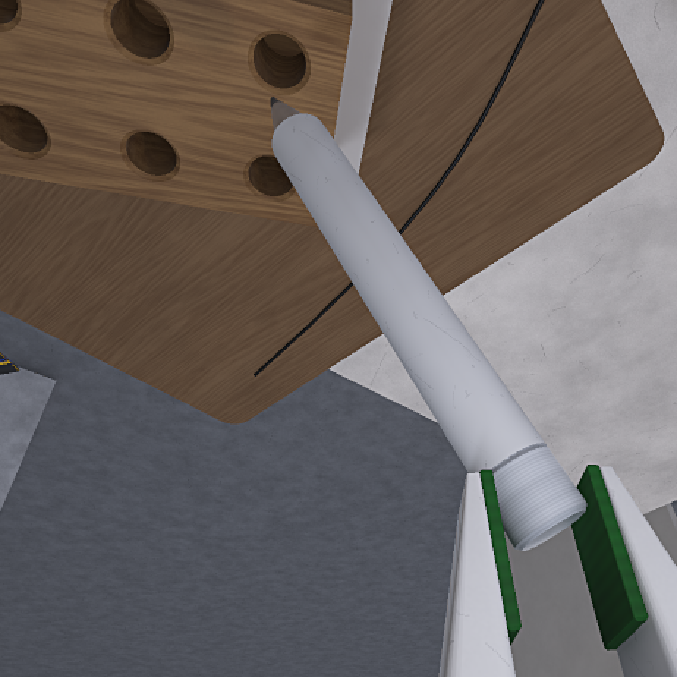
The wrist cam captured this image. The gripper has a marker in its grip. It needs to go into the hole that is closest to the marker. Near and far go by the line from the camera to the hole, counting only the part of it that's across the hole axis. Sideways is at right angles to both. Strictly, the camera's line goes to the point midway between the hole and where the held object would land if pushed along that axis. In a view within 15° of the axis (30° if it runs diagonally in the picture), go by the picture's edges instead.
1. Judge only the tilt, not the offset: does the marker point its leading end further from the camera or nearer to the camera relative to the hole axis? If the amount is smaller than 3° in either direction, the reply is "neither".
neither
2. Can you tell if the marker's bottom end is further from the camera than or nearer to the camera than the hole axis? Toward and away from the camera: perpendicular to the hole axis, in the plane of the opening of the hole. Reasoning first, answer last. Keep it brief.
Leading end at x=272, y=99, hole at x=279, y=64
Gap along the axis ≈ 28.2 mm
Pushed straight in, it lands at x=279, y=61
Its miss has a component of 2.7 px nearer to the camera
Scale that way ≈ 3.09 px/mm
Offset = 2.7 / 3.09 = 0.9 mm
Answer: Nearer
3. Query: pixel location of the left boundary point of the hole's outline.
x=252, y=54
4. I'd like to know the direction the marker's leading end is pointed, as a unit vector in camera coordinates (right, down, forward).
[-0.48, -0.77, 0.43]
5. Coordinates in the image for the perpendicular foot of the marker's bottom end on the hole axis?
x=272, y=102
